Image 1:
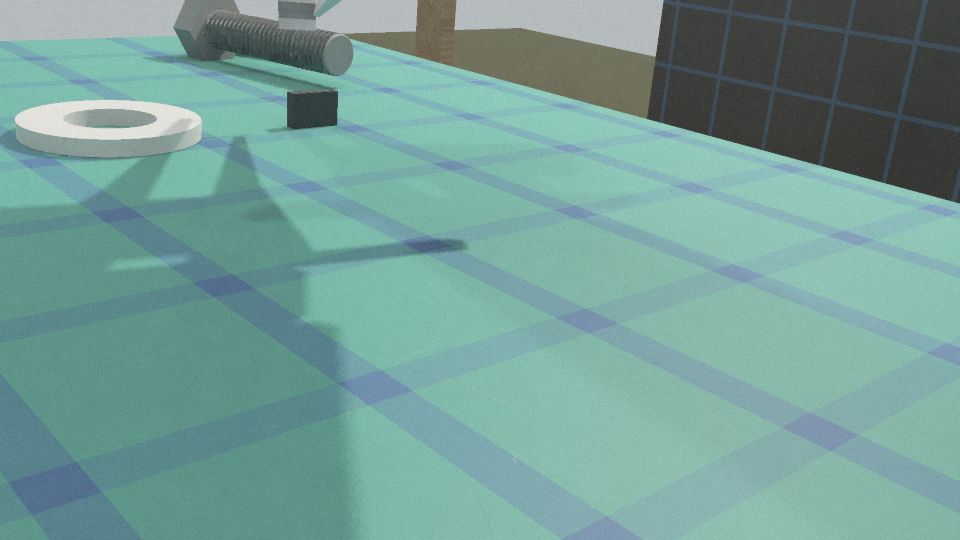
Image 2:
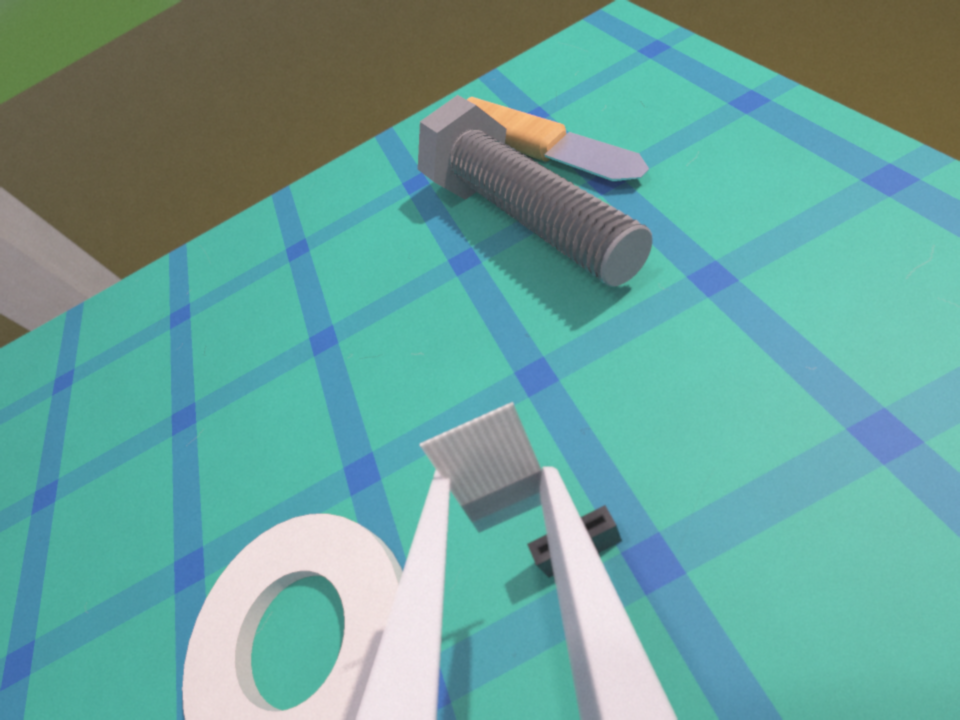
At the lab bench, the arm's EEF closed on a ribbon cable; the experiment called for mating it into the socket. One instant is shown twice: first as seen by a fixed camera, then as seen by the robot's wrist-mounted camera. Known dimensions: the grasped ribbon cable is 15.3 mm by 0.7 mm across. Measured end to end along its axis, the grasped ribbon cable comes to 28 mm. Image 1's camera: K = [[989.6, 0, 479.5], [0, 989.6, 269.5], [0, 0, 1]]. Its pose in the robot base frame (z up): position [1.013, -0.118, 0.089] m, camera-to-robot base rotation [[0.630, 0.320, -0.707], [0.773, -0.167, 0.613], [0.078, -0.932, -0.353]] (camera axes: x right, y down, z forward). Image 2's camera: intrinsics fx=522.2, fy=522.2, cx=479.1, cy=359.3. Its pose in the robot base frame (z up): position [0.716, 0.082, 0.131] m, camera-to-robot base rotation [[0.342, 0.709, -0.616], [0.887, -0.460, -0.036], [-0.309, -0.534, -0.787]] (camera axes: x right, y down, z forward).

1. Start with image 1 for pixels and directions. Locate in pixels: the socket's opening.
x=312, y=91
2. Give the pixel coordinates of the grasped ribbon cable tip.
x=297, y=29
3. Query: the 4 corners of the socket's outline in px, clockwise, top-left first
x=293, y=92, x=329, y=89, x=331, y=90, x=295, y=92
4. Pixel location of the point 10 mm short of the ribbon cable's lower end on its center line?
x=297, y=2
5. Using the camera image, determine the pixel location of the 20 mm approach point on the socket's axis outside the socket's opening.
x=313, y=38
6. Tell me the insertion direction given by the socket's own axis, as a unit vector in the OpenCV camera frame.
[-0.08, 0.93, 0.35]
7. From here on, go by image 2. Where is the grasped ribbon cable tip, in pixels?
x=515, y=514
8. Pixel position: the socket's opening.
x=570, y=534
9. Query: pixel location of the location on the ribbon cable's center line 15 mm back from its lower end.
x=491, y=470
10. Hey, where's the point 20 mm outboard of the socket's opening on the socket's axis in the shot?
x=552, y=506
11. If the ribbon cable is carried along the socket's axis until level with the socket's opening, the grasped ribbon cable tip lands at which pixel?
x=542, y=546
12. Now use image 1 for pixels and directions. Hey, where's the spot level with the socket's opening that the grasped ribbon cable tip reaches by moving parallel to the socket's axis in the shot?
x=296, y=92
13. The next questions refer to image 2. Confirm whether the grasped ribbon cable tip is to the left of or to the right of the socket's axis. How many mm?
6.5 mm left
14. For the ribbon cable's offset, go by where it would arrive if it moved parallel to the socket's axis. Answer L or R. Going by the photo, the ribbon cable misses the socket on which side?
L
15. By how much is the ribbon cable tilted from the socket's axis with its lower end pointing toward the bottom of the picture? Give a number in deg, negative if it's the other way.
11
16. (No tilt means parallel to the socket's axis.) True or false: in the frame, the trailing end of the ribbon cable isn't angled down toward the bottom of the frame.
True
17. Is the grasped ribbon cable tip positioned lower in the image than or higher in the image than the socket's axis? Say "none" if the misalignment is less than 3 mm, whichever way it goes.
none
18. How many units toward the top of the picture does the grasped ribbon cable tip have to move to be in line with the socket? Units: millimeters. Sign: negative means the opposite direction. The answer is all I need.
2.1
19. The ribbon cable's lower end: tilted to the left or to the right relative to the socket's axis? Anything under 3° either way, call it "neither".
neither
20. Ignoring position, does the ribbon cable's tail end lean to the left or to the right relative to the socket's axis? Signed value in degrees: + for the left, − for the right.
1
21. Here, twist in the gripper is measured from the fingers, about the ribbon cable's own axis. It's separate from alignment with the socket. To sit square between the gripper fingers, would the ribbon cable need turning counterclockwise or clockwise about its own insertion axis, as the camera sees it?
Clockwise
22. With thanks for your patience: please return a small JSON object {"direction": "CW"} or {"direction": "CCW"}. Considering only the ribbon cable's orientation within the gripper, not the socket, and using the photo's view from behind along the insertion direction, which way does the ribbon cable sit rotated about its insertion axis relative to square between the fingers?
{"direction": "CCW"}
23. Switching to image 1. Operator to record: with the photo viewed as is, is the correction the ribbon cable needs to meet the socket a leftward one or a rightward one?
Rightward
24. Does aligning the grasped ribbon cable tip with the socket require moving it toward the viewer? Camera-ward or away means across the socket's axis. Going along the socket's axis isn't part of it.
No
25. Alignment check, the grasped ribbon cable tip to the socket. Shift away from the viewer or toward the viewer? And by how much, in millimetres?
3.0 mm away
